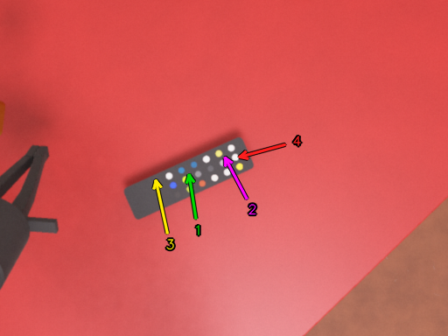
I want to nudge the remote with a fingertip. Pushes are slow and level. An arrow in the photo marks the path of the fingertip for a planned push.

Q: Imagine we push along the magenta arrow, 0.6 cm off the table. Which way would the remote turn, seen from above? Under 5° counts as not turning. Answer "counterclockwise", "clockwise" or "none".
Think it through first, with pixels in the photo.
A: The push goes from (246, 198) to (225, 157).
In the photo, it goes mostly up.
The center of mass is at (189, 177).
The push's line passes right of the center of mass.
Pushing up, right of the center of mass, turns it counterclockwise.
Answer: counterclockwise
